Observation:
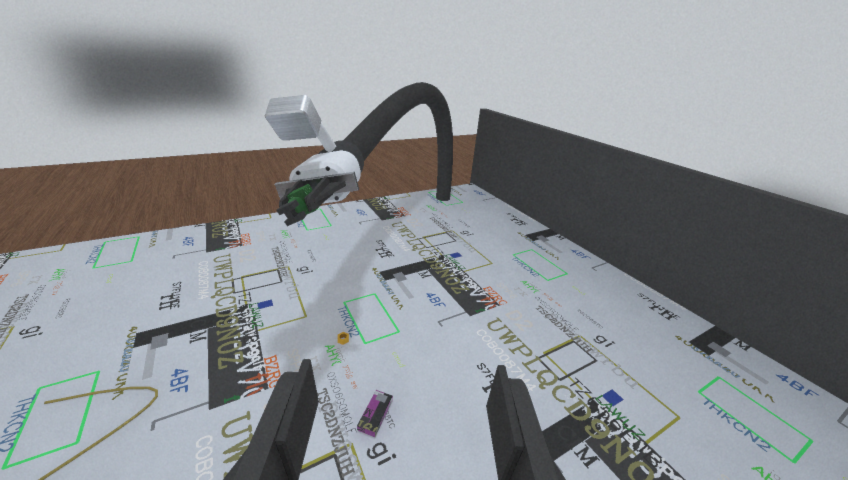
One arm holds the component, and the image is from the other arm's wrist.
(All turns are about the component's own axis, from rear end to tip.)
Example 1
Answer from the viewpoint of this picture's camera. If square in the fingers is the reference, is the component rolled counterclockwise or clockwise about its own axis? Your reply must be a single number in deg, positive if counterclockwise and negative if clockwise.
15.4
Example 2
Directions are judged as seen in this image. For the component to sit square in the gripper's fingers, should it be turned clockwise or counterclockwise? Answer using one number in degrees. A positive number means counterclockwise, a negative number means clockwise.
-15.4
